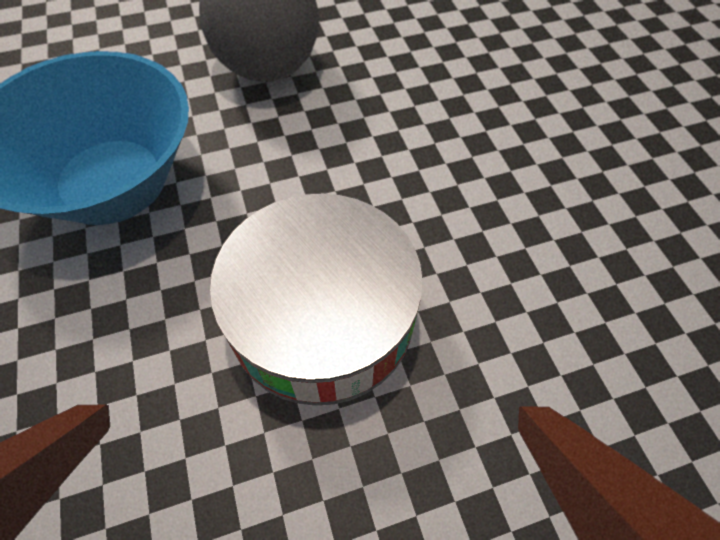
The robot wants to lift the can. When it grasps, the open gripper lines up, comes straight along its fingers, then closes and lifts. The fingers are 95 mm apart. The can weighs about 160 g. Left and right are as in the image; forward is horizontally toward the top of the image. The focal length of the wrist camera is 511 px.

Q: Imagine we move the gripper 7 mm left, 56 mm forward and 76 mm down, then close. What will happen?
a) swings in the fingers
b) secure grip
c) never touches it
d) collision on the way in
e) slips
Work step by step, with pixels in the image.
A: Open fingertips: (201, 327) and (430, 328)
Their height above the table: 19 mm
Way in: clear.
The fingers overlap it by 24 mm from their tips.
Width at the pads: 79 mm
Once gripped, the pads press on it about 20° from head-on.
Weight: about 160 g
Center of mass: (319, 296)
The pads can hold that.
Answer: b

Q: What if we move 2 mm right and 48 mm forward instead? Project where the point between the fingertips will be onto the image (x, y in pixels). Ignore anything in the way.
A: (329, 244)

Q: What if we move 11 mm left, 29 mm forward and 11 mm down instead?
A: (281, 321)

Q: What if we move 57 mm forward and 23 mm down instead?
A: (327, 259)

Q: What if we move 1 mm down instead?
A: (314, 417)

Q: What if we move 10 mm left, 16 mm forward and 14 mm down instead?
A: (283, 370)

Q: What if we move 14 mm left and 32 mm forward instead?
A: (266, 293)

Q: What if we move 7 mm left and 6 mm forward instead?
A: (285, 391)

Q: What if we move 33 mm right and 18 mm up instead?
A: (469, 393)
